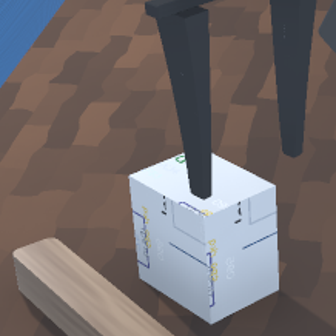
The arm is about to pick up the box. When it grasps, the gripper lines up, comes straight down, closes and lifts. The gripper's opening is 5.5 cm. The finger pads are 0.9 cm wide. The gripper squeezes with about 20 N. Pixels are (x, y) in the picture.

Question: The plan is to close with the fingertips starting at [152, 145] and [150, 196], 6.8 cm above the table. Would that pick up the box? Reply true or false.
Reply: false
